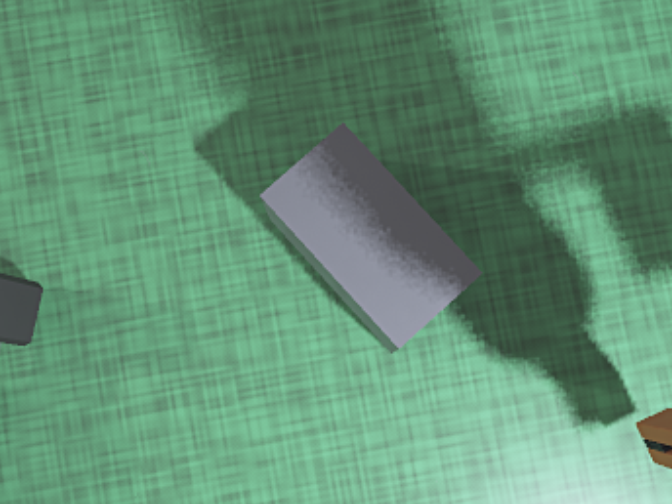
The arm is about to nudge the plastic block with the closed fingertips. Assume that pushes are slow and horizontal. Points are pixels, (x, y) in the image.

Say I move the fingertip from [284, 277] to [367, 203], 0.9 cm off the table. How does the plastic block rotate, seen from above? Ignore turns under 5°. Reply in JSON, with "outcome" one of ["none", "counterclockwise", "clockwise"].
{"outcome": "clockwise"}
